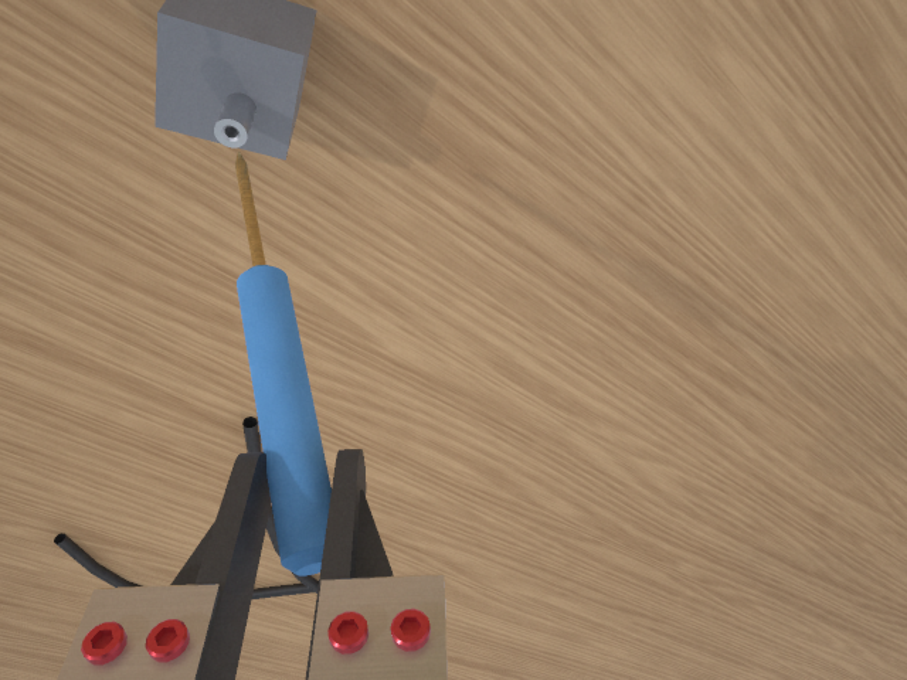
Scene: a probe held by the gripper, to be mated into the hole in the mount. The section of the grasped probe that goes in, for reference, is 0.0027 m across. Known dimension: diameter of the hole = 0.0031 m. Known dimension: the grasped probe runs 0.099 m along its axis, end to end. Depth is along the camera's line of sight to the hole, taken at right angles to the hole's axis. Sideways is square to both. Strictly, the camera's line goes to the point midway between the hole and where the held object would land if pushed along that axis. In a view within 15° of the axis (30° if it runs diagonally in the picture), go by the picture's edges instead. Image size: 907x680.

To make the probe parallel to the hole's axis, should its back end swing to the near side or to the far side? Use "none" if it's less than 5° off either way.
none

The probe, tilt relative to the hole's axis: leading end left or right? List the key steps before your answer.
Leading end at (238, 152)
50 mm back along its center line: (270, 325)
If it were straight, that would be at (187, 297)
The difference has a component of 89.1 px right
At about 5.49 px/mm, that's 89.1 / 5.49 = 16.2 mm
Its back end leans asin(16.2 / 50) = 19° that way, so its leading end points left
=> Left
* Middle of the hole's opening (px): (230, 133)
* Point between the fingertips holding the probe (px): (306, 461)
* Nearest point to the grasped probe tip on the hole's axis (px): (224, 149)
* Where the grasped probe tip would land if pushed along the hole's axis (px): (244, 136)
